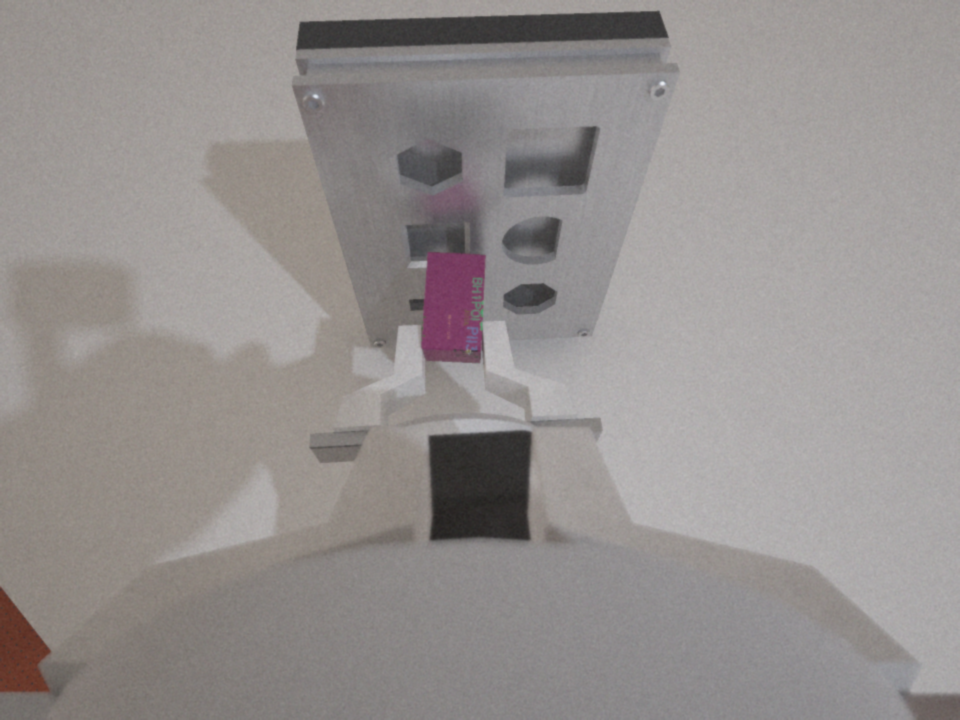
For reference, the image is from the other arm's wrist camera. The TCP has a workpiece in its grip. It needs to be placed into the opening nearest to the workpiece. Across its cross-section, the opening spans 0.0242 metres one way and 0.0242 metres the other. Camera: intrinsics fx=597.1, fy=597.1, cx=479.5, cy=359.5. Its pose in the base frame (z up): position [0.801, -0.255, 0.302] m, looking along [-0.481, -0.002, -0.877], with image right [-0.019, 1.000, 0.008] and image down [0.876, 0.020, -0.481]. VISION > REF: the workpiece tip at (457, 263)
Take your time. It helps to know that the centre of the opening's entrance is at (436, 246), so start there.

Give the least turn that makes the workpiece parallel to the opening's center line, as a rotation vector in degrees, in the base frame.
[1, -17, 6]
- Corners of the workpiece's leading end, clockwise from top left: (429, 251), (484, 254), (483, 273), (432, 271)
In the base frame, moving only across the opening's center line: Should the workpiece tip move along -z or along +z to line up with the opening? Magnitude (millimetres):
+z, 2.2 mm
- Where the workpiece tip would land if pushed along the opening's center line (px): (456, 248)
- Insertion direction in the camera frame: [-0.06, -0.88, 0.48]
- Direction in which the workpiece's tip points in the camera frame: [0.05, -0.98, 0.21]
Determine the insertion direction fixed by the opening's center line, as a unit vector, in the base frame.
[-1.00, -0.08, 0.00]
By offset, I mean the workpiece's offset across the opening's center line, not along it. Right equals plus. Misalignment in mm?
8.4 mm
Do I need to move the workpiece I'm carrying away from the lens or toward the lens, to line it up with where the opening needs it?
I need to move it toward the lens.
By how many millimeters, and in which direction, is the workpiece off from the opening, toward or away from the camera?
2.1 mm away from the camera
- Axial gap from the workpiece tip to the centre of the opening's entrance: 7.8 mm
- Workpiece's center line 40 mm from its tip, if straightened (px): (462, 344)
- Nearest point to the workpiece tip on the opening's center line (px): (437, 260)
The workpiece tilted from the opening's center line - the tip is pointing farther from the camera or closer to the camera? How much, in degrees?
Closer, 17 deg
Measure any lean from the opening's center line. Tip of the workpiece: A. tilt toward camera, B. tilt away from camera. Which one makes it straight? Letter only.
B
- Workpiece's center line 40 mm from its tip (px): (452, 355)
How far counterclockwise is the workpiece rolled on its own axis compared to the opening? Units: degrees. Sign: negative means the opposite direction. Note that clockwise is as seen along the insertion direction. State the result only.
0
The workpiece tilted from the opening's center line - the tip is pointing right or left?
Right
